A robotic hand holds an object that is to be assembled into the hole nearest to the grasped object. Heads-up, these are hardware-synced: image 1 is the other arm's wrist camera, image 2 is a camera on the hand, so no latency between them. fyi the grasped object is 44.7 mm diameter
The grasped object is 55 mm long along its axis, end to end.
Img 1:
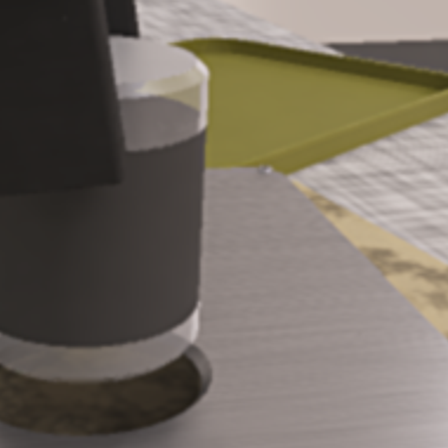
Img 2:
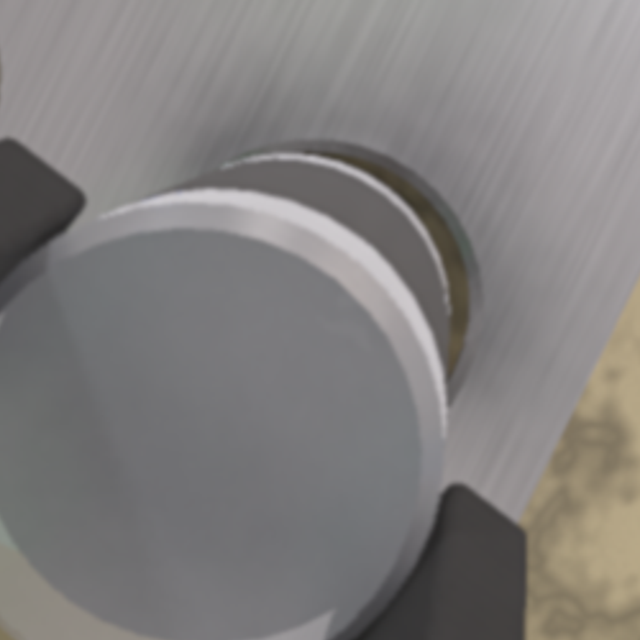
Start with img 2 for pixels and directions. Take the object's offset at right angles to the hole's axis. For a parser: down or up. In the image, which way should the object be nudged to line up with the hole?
down
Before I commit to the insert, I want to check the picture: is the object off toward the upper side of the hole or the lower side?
It's off toward the upper side in the picture.
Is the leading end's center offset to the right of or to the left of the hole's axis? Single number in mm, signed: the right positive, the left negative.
-2.3
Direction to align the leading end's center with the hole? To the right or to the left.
right
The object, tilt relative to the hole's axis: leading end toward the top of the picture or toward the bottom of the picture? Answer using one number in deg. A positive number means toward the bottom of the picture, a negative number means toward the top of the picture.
0
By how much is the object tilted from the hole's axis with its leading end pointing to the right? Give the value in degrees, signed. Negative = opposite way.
-1
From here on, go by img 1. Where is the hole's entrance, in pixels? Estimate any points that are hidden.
[87, 370]
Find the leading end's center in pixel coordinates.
[85, 333]
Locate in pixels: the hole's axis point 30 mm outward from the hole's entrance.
[86, 229]
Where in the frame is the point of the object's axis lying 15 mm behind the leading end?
[85, 263]
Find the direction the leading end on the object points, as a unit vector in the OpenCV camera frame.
[-0.04, 0.92, 0.39]
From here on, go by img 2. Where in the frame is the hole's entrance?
[313, 308]
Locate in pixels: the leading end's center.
[288, 312]
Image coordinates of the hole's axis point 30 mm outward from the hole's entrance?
[274, 366]
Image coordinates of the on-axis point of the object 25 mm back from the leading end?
[254, 363]
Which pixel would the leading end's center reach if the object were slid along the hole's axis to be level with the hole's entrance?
[297, 301]
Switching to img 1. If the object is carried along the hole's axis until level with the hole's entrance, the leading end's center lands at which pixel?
[85, 365]
